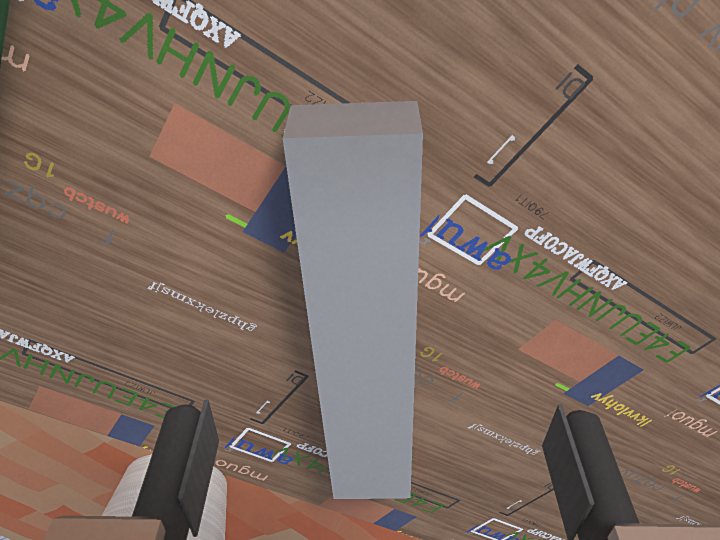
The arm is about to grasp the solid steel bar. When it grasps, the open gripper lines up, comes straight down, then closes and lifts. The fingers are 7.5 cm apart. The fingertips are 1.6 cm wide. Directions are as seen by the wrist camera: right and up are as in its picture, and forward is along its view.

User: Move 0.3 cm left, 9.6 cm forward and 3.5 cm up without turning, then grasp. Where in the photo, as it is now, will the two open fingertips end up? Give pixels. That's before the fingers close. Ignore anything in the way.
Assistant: (270, 265) and (460, 268)

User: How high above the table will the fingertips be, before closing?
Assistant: 1.0 cm

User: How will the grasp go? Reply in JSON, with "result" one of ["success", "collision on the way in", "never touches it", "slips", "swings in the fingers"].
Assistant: {"result": "swings in the fingers"}
